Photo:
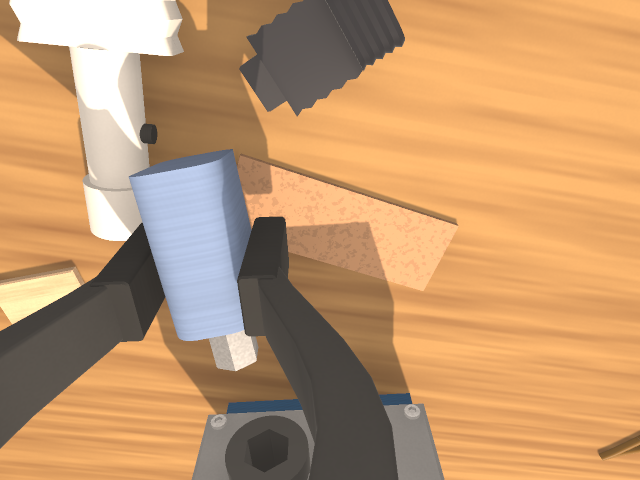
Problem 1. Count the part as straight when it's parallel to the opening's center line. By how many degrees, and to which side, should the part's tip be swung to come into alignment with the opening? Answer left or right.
4 degrees, left
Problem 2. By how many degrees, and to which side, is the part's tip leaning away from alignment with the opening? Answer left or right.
4 degrees, right
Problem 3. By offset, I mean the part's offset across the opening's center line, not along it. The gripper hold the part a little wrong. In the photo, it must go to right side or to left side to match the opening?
Right side
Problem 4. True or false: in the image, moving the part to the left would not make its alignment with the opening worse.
False
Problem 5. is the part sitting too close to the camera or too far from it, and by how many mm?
too far from the camera, 19.4 mm
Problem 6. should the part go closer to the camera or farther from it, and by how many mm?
closer to the camera, 19.4 mm
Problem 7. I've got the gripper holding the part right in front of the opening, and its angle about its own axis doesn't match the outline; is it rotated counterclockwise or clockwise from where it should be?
It's rotated 4° counterclockwise from where it should be.
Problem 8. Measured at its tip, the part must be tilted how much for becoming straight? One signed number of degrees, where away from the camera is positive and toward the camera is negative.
+12°
